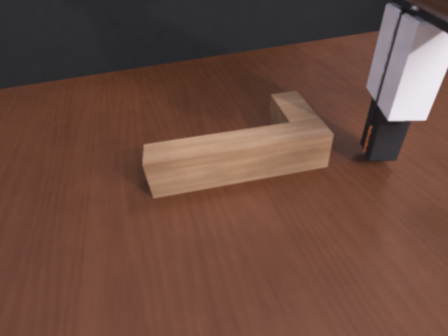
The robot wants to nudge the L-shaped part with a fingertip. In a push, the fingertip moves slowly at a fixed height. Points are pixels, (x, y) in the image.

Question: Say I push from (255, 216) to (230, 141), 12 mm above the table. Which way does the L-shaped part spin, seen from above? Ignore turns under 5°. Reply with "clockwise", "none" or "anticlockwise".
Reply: clockwise

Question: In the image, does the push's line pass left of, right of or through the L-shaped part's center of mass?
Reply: Left of it

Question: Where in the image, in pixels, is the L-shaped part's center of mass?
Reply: (256, 145)

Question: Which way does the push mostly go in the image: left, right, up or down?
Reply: up
